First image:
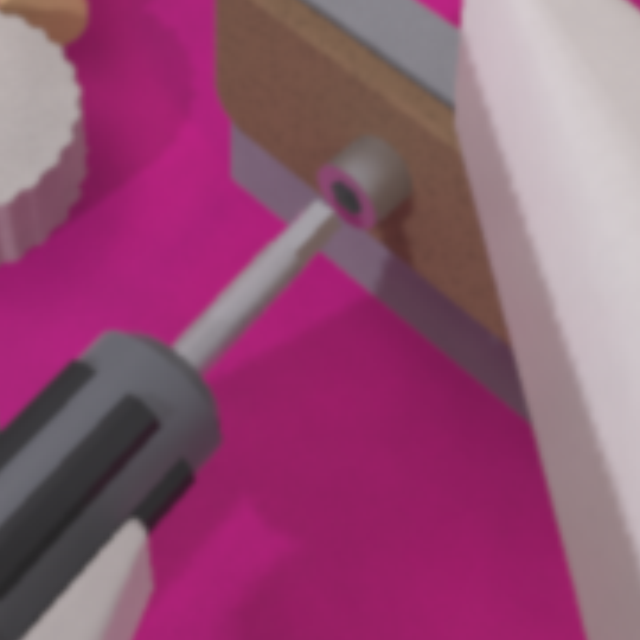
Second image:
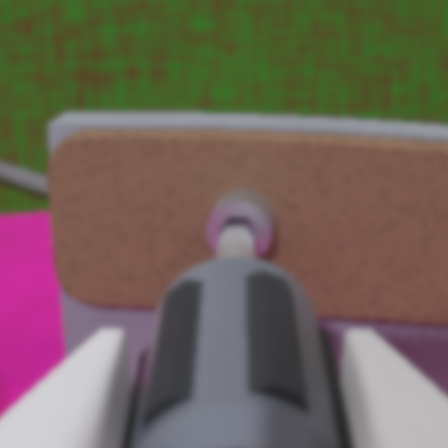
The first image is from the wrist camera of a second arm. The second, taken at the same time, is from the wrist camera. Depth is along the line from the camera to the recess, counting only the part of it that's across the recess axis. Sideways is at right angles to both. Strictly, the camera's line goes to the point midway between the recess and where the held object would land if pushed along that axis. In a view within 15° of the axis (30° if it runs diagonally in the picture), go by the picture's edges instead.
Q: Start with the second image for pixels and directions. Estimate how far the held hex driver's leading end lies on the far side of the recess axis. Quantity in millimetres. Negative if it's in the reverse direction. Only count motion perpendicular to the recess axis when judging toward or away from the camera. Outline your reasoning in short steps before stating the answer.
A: The second image: tip at (235, 240), recess at (238, 232)
The first image: tip at (325, 214), recess at (346, 197)
Let g be the gap along the axis, d the offset away from the second image's camera, and s the offset to the right in the second image
s ≈ 0.0 mm
In the second image it looks 1.5 mm out along the axis: 0.33 g + 0.94 d = 1.5
In the first image it looks 3.9 mm out along the axis: 0.88 g + 0.47 d - 0.05 s = 3.9
Solving: g = 4.4 mm, d = 0.0 mm
=> 0.0
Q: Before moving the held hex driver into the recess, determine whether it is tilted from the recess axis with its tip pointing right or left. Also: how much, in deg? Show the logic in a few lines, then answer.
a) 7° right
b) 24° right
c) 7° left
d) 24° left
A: Tip at (235, 240)
50 mm back along its center line: (235, 371)
If it were straight, that would be at (188, 367)
The difference has a component of 45.7 px right
At about 7.95 px/mm, that's 45.7 / 7.95 = 5.7 mm
Its tail end leans asin(5.7 / 50) = 7° that way, so its tip points left
=> c
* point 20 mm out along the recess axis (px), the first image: (253, 274)
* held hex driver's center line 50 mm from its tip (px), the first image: (104, 450)
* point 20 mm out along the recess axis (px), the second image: (224, 270)
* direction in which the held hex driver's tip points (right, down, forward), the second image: [0.00, -0.53, 0.85]
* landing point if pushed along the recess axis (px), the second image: (238, 232)
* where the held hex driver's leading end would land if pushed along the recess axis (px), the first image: (346, 197)
